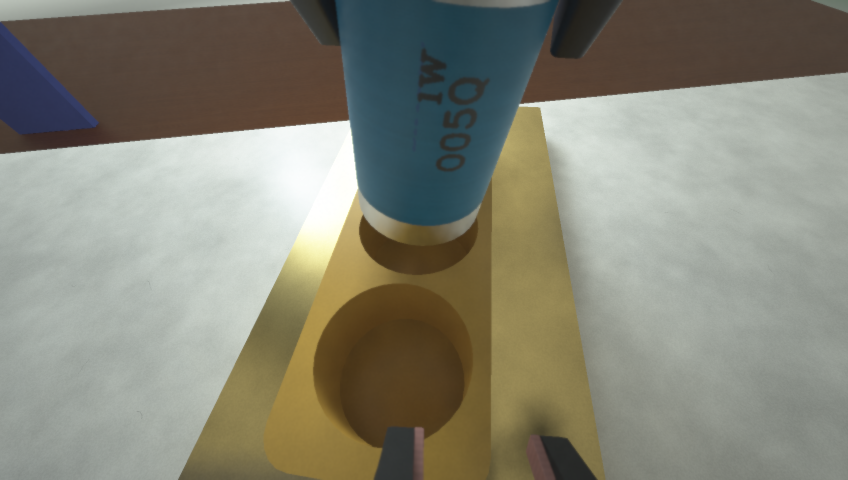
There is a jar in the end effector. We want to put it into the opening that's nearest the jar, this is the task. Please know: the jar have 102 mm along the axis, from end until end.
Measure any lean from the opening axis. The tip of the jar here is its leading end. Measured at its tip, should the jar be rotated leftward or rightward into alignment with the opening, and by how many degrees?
Rightward, 7°
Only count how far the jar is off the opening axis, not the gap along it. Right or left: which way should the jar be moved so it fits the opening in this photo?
left
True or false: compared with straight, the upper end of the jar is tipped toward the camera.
True
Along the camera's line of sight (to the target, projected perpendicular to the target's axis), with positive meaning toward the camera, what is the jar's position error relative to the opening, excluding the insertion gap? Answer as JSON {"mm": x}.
{"mm": -3.7}
